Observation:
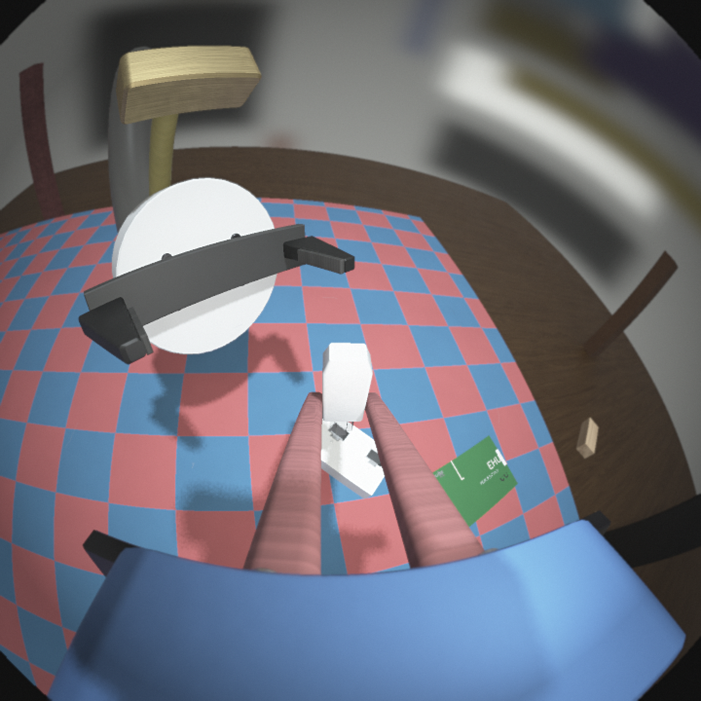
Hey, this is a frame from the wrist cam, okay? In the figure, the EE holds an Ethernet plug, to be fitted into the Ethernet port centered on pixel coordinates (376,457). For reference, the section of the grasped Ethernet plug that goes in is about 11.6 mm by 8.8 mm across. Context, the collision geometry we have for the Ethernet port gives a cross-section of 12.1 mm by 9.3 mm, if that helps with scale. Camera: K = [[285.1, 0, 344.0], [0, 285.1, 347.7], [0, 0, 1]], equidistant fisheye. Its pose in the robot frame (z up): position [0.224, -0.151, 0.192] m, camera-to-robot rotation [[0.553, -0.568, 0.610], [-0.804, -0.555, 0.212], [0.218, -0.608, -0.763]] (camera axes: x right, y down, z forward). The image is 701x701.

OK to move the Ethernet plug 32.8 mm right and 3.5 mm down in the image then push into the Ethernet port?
No. Tilt the Ethernet plug's tail end 9 degrees right and 6 degrees down in the image, pivoting on its tip. Turn it 36 degrees clockwise, as seen from its tail end. Then make that move, and guide it straight in.

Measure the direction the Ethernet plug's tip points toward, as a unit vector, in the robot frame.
[0.01, -0.19, -0.98]

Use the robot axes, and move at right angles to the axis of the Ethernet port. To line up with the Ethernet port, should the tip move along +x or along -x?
+x

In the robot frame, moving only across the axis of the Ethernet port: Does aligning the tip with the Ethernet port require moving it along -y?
yes
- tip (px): (340, 425)
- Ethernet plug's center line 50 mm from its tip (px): (347, 361)
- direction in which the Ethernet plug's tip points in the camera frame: [-0.06, 0.70, 0.71]
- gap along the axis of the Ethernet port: 42.2 mm
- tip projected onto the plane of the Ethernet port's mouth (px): (327, 450)
